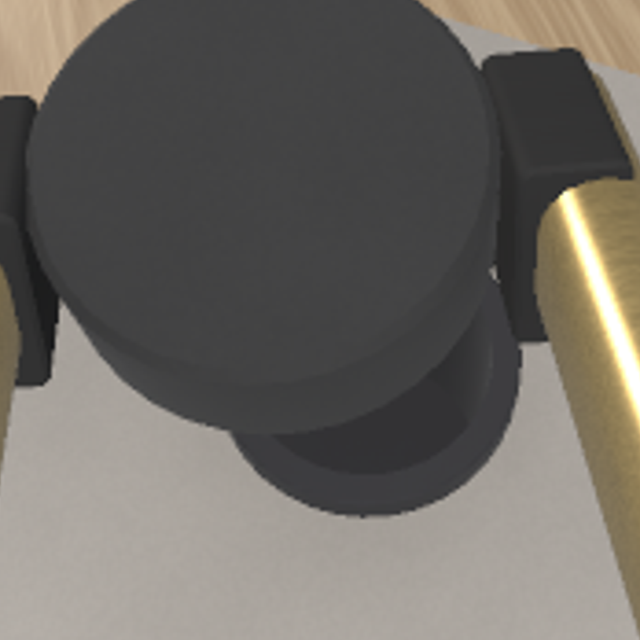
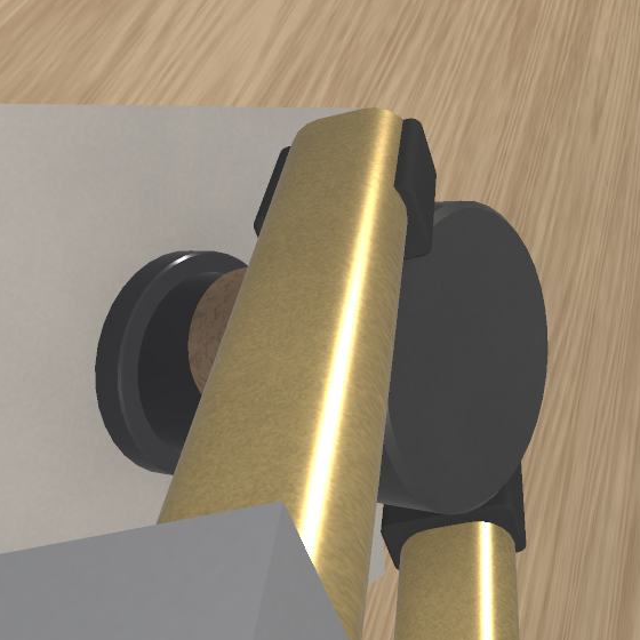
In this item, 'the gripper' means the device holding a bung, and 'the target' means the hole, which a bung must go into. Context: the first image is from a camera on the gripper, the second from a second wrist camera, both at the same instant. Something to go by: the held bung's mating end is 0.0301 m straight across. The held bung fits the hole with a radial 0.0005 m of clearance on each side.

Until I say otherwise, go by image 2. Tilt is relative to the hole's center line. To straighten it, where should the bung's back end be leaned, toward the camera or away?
It should be leaned away from the camera.

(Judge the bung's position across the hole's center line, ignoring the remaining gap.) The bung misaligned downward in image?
No

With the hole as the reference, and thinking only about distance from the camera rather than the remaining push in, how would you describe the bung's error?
Closer to the camera than the target

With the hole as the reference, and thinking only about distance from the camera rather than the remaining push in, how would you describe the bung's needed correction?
Further from the camera

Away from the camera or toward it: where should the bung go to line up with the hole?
Away from it
